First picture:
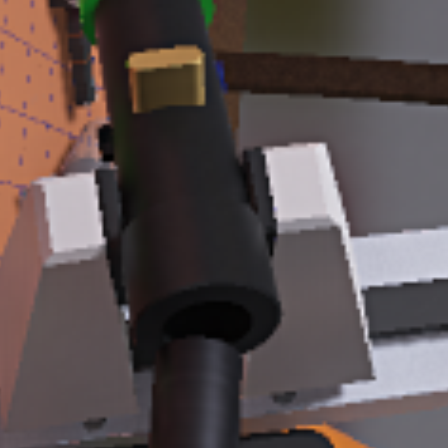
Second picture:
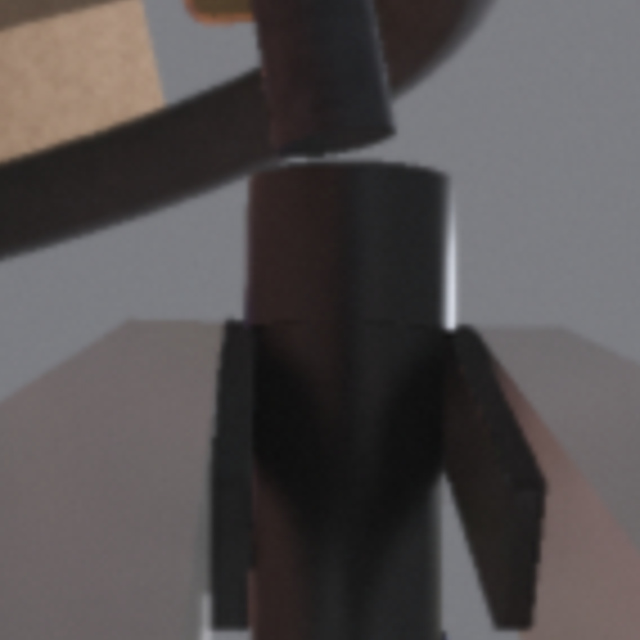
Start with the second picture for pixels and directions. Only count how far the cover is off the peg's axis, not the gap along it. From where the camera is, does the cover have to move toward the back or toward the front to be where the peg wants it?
front
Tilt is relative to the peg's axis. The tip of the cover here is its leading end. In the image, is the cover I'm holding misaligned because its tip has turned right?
Yes
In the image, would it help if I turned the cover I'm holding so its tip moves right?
No
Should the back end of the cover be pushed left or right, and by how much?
Right, 11°
